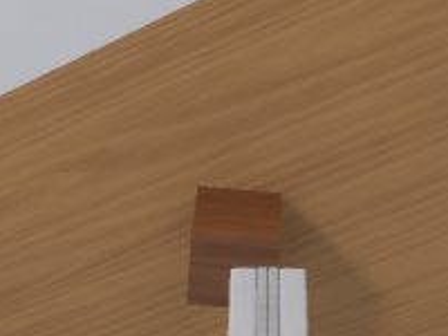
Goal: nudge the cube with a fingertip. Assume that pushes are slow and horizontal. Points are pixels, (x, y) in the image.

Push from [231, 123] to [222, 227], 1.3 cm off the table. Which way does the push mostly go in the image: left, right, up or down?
down

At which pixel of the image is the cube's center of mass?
[234, 247]

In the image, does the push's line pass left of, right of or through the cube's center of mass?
Left of it

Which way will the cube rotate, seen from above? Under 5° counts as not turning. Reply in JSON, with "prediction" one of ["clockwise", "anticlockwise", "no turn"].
{"prediction": "anticlockwise"}
